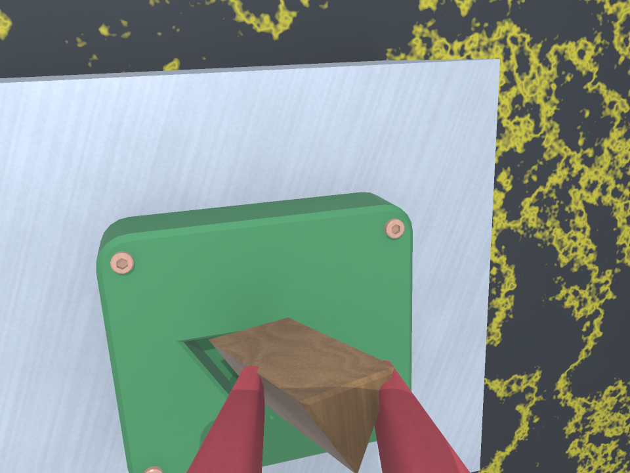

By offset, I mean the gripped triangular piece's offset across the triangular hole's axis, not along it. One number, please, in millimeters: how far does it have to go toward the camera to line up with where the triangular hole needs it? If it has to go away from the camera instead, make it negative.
-3.3 mm
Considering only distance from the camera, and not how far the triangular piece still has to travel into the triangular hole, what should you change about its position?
Move it farther from the camera
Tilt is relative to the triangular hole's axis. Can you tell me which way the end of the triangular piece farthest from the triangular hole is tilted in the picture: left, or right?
Right
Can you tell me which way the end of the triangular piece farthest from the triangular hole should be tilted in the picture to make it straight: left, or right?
Left
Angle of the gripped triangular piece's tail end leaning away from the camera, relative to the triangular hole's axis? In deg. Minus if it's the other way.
-3.6
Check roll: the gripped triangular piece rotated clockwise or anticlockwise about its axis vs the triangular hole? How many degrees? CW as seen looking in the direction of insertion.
0.0°
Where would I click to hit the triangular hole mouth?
[231, 359]
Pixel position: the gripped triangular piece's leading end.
[251, 351]
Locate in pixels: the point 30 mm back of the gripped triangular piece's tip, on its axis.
[324, 397]
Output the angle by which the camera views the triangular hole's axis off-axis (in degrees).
28.7°
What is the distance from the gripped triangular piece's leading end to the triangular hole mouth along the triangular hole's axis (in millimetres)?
5.8 mm
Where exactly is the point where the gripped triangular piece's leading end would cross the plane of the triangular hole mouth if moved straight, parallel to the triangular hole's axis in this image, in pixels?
[246, 339]
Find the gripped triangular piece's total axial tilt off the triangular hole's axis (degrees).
17.7°
